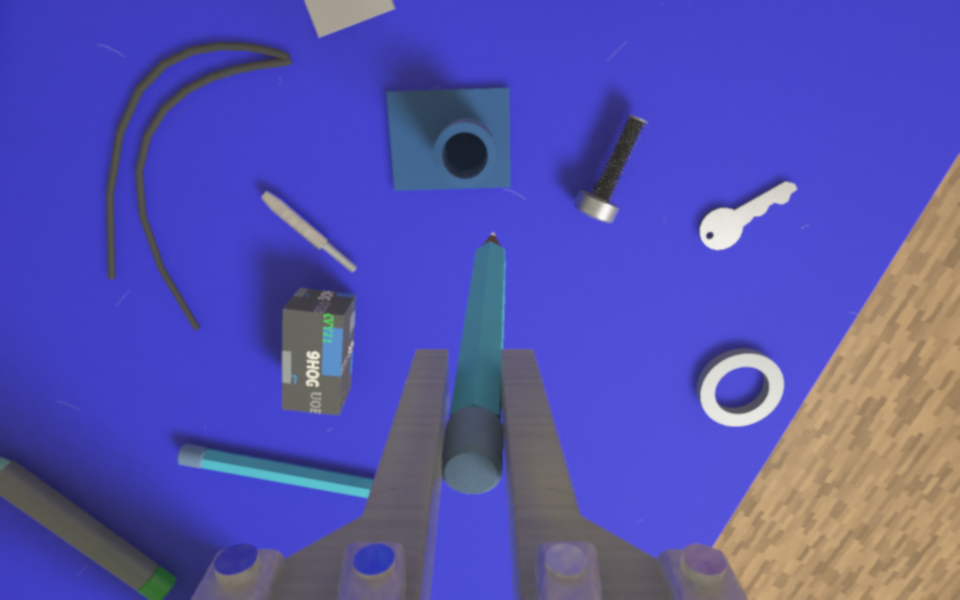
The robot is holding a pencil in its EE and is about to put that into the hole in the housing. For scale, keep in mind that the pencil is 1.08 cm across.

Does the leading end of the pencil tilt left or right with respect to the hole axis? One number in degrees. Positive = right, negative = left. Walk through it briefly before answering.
Leading end at [492, 233]
50 mm back along its center line: [487, 289]
If it were straight, that would be at [496, 276]
The difference has a component of 8.8 px left
At about 3.49 px/mm, that's 8.8 / 3.49 = 2.5 mm
Its back end leans asin(2.5 / 50) = 3° that way, so its leading end points right
Answer: 3
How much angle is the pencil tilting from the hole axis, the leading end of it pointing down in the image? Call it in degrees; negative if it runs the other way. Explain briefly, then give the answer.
Leading end at [492, 233]
50 mm back along its center line: [487, 289]
If it were straight, that would be at [496, 276]
The difference has a component of 12.6 px down in the image
At about 3.3 px/mm, that's 12.6 / 3.3 = 3.8 mm
Its back end leans asin(3.8 / 50) = 4° that way, so its leading end points up in the image
Answer: -4
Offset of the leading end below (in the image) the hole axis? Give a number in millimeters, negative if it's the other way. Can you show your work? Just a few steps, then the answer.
Leading end at [492, 233], hole at [464, 155]
Gap along the axis ≈ 24.1 mm
Pushed straight in, it lands at [491, 219]
Its miss has a component of 63.3 px down in the image
Scale that way ≈ 2.53 px/mm
Offset = 63.3 / 2.53 = 25.0 mm
Answer: 25.0
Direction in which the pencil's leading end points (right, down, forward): [0.05, -0.42, 0.91]
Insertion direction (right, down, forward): [0.00, -0.35, 0.94]
